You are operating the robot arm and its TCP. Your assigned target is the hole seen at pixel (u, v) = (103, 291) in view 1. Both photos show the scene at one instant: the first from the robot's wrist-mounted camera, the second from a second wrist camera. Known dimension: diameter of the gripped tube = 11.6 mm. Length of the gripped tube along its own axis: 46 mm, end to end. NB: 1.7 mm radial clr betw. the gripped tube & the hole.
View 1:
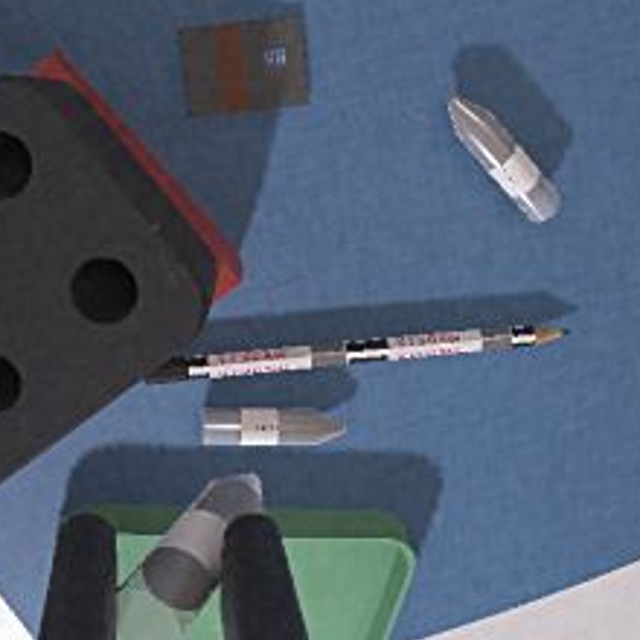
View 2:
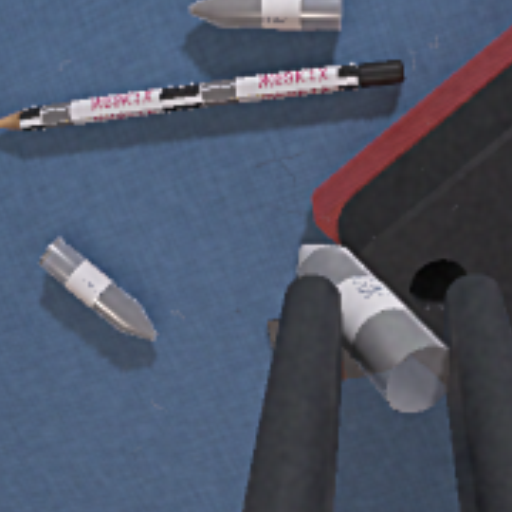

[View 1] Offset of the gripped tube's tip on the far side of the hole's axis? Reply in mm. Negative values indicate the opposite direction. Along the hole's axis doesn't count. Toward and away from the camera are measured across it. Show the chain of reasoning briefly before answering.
View 1: tip at (252, 480), hole at (103, 291)
View 2: tip at (306, 250), hole at (439, 285)
Let g be the gap along the axis, d the offset away from view 1's camera, and s the offset to the right in view 1
s ≈ 40.6 mm
In view 1 it looks 8.7 mm out along the axis: 0.31 g + 0.87 d - 0.37 s = 8.7
In view 2 it looks -16.2 mm out along the axis: 0.55 g - 0.65 d - 0.53 s = -16.2
Solving: g = 29.5 mm, d = 16.8 mm
Answer: 16.8
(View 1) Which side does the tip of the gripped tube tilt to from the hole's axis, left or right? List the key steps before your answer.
Tip at (252, 480)
30 mm back along its center line: (188, 564)
If it were straight, that would be at (246, 570)
The difference has a component of 54.4 px left
At about 6.37 px/mm, that's 54.4 / 6.37 = 8.5 mm
Its rear end leans asin(8.5 / 30) = 16° that way, so its tip points right
Answer: right
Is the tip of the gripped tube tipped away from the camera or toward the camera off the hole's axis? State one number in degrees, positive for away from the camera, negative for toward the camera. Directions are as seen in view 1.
-6
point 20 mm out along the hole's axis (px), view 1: (82, 316)
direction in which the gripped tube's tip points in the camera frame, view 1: [0.44, -0.35, 0.83]
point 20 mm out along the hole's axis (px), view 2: (458, 329)
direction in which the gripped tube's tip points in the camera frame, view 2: [-0.44, -0.31, 0.84]
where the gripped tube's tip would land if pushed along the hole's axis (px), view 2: (298, 191)
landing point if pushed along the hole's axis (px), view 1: (256, 418)
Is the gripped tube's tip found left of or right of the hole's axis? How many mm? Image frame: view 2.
left, 25.5 mm
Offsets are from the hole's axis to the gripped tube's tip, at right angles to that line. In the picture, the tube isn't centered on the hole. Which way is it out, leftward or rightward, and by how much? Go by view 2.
Leftward, 25.5 mm
